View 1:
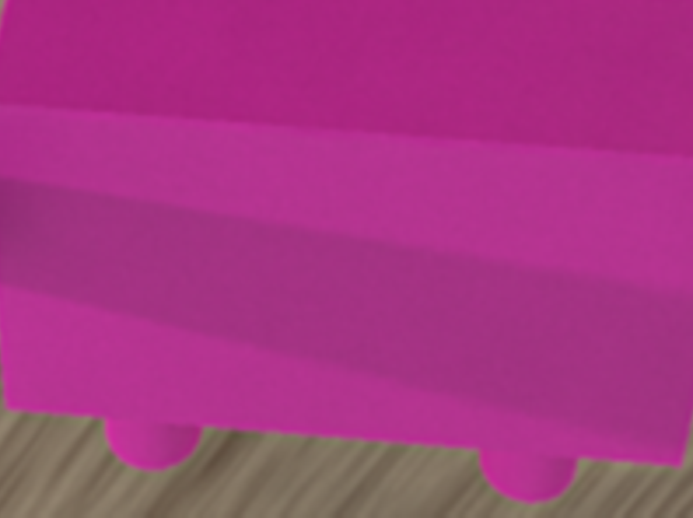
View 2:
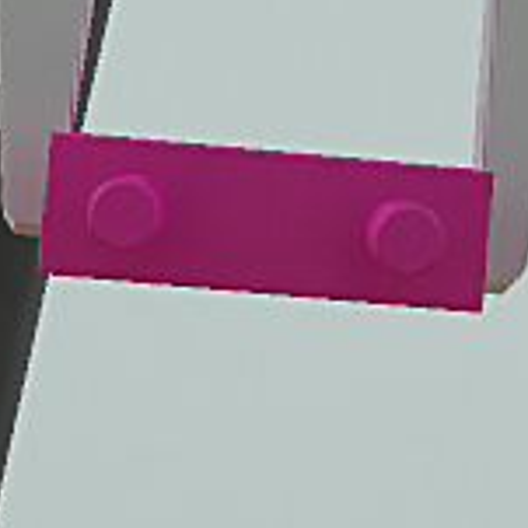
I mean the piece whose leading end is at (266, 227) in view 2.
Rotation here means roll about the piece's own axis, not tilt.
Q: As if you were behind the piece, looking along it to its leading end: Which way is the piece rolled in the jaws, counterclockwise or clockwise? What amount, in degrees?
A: 2° clockwise
